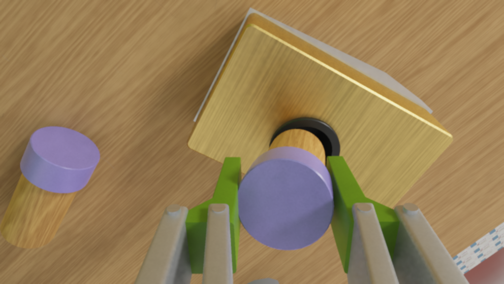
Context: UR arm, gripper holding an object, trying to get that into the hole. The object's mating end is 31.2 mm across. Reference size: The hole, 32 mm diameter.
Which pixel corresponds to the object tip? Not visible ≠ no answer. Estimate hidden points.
(296, 155)
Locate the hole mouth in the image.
(304, 151)
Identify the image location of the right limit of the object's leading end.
(321, 152)
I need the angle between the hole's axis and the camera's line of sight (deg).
30°
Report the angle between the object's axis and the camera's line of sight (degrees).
16°
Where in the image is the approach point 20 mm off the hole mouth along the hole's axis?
(307, 170)
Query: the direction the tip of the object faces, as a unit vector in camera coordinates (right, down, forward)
[0.19, -0.23, 0.96]
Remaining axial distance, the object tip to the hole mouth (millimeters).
5.5 mm
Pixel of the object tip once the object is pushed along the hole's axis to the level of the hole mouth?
(296, 150)
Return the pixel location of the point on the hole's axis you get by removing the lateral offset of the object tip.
(305, 156)
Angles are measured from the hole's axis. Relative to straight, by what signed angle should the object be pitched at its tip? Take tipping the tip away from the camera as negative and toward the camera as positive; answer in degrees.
+16°
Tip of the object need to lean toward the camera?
Yes
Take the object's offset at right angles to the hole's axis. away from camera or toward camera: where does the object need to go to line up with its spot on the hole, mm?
away from camera, 1.4 mm
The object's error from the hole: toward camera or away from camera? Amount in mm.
Toward camera, 1.4 mm.
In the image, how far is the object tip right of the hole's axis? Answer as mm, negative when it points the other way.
-4.7
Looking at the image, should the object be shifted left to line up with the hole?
No
